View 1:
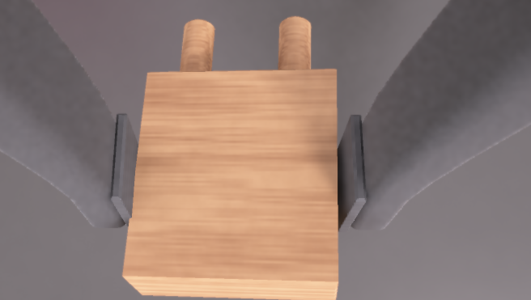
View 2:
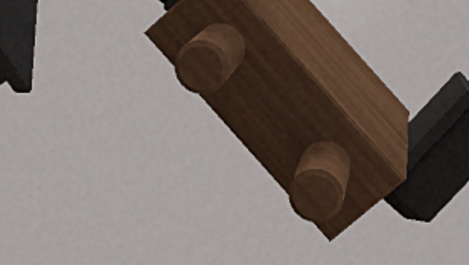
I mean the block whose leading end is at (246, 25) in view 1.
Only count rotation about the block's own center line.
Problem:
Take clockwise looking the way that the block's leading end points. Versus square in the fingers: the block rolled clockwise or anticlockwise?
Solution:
anticlockwise

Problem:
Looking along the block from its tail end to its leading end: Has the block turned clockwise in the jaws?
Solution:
no

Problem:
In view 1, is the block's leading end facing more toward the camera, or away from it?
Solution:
away

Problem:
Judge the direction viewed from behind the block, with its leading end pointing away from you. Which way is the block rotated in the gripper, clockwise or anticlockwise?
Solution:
anticlockwise
